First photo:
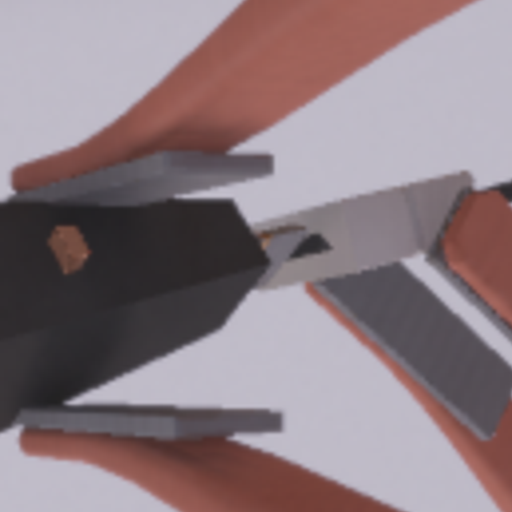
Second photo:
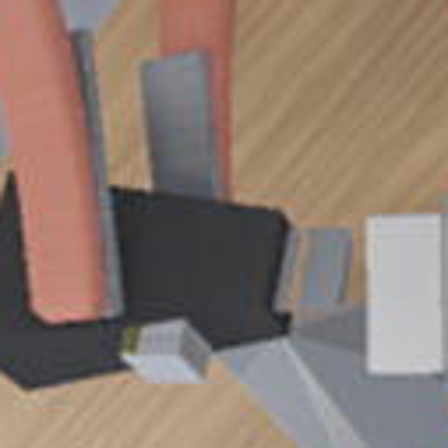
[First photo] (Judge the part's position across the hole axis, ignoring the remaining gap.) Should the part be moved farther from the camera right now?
Yes

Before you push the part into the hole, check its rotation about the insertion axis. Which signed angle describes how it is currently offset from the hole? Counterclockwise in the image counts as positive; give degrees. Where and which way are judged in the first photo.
+27°

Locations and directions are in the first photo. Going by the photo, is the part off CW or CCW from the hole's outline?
It's off 27° CCW.
